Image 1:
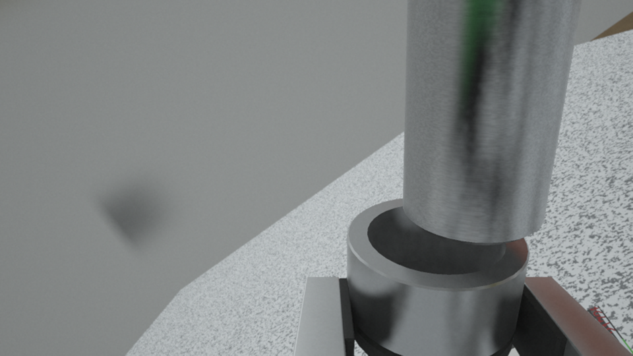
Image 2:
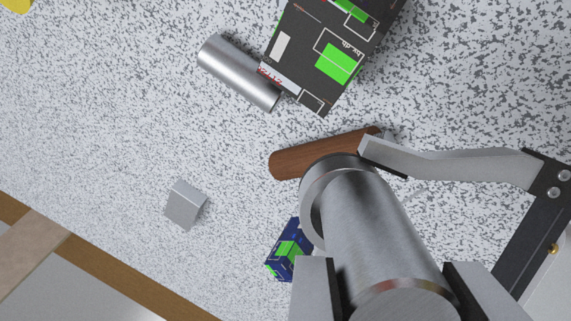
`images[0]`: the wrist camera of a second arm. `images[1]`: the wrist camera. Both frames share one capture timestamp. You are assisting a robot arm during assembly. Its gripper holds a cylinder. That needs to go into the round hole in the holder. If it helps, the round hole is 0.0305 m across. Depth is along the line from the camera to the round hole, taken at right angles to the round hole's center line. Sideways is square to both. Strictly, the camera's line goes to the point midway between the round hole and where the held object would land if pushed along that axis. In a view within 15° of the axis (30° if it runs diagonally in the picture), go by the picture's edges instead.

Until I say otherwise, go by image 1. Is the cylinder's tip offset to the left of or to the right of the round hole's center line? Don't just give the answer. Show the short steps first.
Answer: Tip at (469, 212), round hole at (434, 234)
Gap along the axis ≈ 5.6 mm
Pushed straight in, it lands at (467, 234)
Its miss has a component of 32.6 px to the right
Scale that way ≈ 4.6 px/mm
Offset = 32.6 / 4.6 = 7.1 mm
Answer: right

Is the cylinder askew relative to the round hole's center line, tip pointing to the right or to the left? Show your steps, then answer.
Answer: Tip at (469, 212)
30 mm back along its center line: (482, 77)
If it were straight, that would be at (486, 76)
The difference has a component of 4.4 px to the left
At about 5.44 px/mm, that's 4.4 / 5.44 = 0.8 mm
Its tail end leans asin(0.8 / 30) = 2° that way, so its tip points to the right
Answer: right

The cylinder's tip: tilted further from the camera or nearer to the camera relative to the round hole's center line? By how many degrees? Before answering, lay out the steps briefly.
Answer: If it were straight, the cylinder would be seen about 63° from end-on
It's seen about 62° from end-on
Its tail end leans 63 - 62 = 1° nearer to the camera, so its tip points further from the camera
Answer: further, 1 deg
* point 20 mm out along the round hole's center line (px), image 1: (441, 152)
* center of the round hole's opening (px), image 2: (347, 214)
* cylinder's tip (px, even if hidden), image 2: (356, 204)
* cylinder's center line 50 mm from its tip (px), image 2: (383, 281)
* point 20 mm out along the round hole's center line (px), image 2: (354, 237)
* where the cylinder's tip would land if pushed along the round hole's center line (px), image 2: (354, 198)

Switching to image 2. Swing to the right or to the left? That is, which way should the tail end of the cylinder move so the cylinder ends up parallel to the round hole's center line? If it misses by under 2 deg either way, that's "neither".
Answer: neither

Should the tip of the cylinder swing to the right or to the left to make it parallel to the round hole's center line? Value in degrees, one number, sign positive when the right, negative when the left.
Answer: -1
